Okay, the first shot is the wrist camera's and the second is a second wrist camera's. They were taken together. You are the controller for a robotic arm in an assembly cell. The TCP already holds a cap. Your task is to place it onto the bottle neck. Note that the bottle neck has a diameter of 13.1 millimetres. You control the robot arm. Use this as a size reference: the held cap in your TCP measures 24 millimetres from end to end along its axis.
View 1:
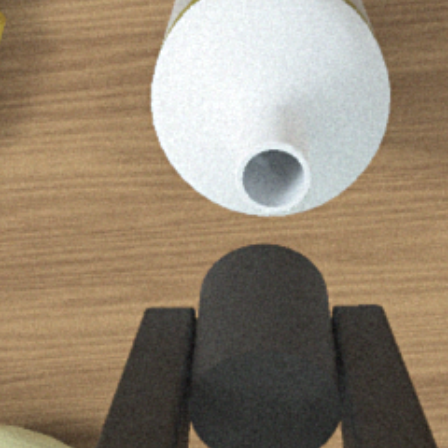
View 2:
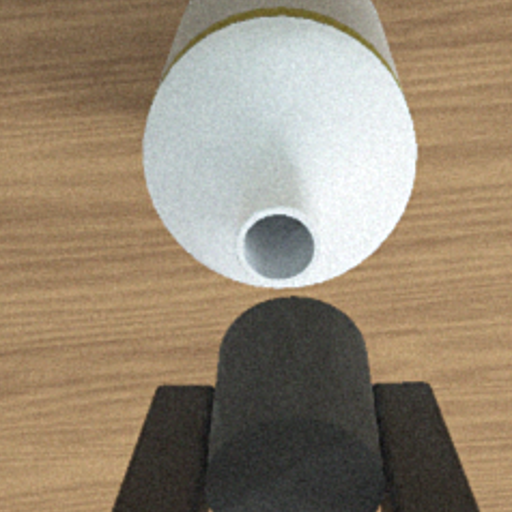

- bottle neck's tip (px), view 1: [273, 179]
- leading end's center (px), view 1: [263, 298]
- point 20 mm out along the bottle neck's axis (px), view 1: [275, 237]
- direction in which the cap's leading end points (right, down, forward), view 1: [-0.01, -0.61, 0.79]
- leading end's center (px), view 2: [293, 360]
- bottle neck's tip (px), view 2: [278, 247]
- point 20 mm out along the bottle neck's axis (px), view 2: [277, 315]
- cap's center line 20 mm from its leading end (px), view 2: [294, 466]
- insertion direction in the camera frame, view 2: [-0.01, -0.61, 0.79]
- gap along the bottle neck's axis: 3.38 cm
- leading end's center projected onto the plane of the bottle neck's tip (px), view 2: [291, 236]
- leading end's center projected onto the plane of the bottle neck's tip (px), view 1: [262, 189]
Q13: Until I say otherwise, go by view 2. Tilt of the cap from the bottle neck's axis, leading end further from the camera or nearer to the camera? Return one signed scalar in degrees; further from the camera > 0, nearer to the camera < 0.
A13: 0.0
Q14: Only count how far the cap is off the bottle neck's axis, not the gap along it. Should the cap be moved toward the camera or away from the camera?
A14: away from the camera
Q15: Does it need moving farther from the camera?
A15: Yes.
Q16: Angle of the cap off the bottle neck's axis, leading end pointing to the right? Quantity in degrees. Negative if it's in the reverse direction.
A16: 0.0
